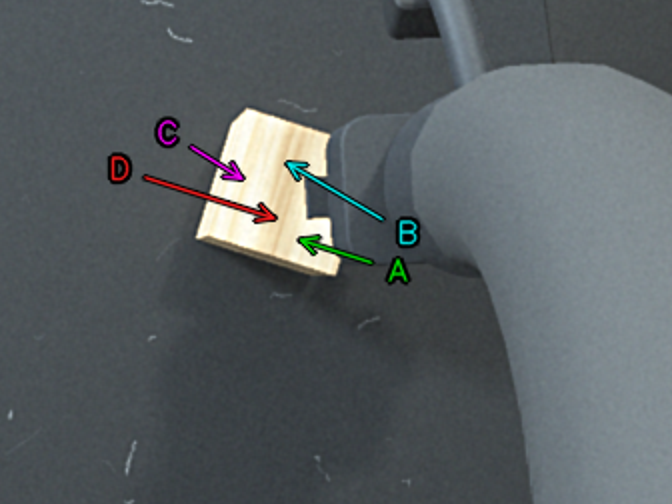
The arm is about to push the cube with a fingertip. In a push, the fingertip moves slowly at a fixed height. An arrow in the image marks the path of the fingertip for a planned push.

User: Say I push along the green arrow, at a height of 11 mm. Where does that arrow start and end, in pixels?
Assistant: From [371, 262] to [301, 240]

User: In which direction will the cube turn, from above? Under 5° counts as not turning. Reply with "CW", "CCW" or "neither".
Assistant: CW
